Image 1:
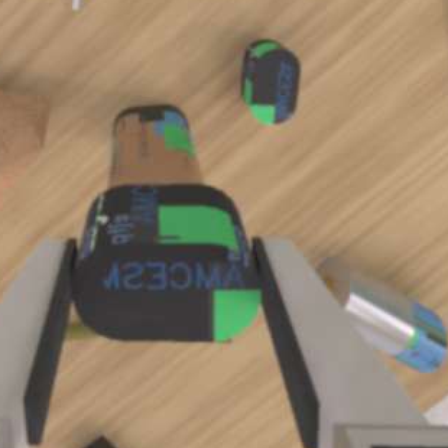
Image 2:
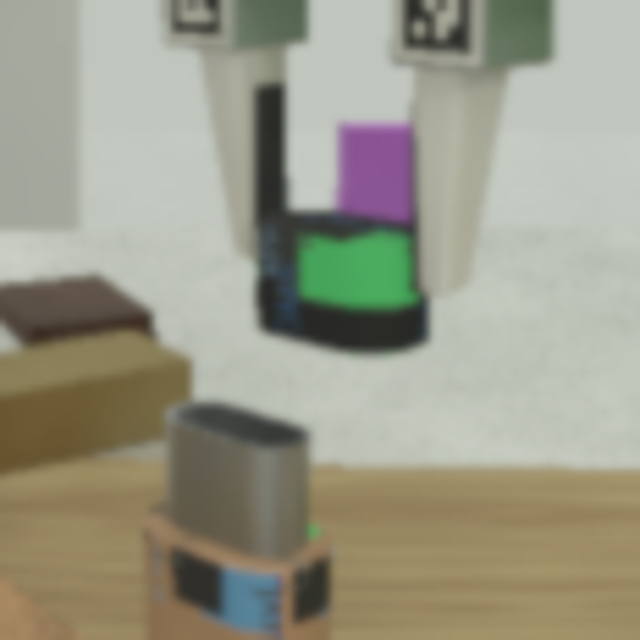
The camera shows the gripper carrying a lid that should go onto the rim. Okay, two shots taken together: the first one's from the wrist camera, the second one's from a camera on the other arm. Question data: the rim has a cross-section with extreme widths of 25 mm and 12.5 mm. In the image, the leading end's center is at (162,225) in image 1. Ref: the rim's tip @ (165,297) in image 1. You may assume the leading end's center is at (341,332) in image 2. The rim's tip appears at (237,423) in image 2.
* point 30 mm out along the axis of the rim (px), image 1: (176,436)
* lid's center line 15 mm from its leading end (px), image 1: (164,280)
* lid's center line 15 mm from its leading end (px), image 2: (341,243)
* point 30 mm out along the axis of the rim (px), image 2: (240,233)
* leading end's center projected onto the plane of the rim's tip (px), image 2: (339,386)
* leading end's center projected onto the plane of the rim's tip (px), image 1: (160,199)
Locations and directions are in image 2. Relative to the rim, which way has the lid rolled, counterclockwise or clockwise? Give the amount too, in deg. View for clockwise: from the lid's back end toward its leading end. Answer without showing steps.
clockwise, 3°
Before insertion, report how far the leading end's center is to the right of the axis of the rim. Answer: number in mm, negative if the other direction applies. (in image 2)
16
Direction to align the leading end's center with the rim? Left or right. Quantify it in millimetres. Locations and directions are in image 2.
left, 16 mm
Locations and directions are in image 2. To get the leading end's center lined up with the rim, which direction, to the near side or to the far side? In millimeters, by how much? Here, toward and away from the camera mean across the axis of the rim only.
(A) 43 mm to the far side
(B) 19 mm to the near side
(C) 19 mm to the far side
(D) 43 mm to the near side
B
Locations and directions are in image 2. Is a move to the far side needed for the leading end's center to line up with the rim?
no
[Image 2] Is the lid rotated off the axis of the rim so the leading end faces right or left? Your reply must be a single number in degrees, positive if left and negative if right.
-2
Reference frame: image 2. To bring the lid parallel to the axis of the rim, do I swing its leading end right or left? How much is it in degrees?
left, 2°
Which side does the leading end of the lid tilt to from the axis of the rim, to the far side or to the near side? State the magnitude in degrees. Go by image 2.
near side, 1°
